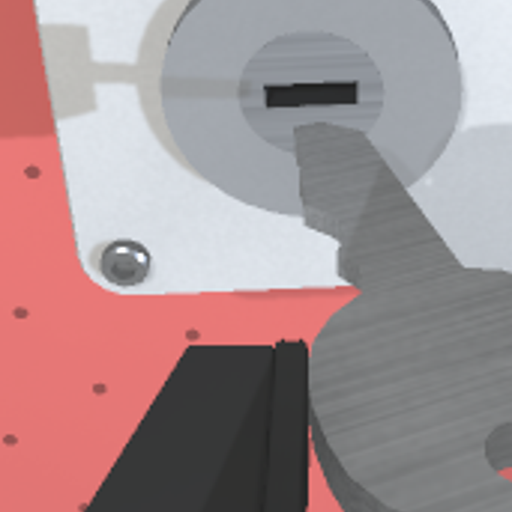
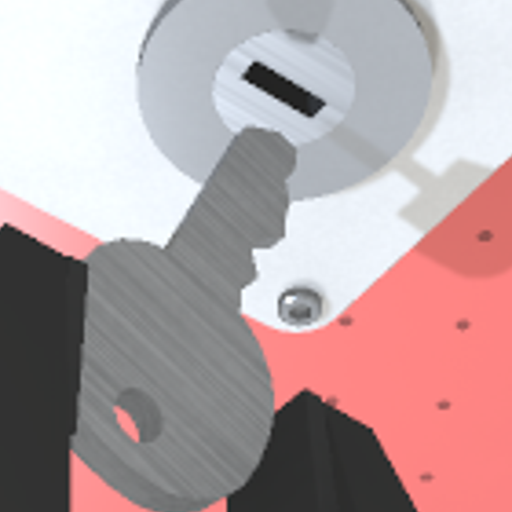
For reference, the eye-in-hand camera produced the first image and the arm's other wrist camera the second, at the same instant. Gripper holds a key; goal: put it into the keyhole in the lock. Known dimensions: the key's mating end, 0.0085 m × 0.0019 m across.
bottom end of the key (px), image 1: (307, 133)
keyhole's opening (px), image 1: (311, 94)
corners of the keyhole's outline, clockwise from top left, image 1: (263, 85), (357, 80), (358, 103), (265, 107)
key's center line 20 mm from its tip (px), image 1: (390, 265)
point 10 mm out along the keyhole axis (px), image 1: (307, 161)
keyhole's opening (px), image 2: (283, 89)
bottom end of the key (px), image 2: (281, 145)
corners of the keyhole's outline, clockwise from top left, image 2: (255, 59), (327, 102), (311, 119), (239, 77)
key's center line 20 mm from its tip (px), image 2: (214, 266)
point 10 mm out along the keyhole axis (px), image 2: (292, 150)
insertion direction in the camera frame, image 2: [0.01, -0.54, 0.84]
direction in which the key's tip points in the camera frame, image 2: [0.36, -0.42, 0.83]
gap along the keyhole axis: 7.8 mm
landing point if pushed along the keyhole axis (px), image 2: (275, 98)
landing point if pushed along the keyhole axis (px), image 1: (310, 83)
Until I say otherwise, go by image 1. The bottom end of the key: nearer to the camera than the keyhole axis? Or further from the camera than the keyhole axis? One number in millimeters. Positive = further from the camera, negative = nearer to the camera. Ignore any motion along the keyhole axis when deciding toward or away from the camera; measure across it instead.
-1.3
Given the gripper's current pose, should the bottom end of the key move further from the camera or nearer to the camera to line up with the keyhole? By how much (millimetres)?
1.3 mm further
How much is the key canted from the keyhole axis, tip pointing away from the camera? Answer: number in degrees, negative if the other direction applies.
10
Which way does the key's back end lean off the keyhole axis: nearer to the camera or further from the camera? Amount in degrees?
10 degrees nearer
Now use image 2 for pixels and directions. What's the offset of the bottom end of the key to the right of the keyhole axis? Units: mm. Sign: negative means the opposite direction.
-0.9
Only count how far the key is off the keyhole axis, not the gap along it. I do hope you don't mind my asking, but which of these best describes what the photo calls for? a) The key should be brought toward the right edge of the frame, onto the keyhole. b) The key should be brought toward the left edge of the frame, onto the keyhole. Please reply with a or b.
a
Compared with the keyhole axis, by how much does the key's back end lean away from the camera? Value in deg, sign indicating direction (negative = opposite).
-9
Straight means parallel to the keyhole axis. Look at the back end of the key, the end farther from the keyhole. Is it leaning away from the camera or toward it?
Toward it
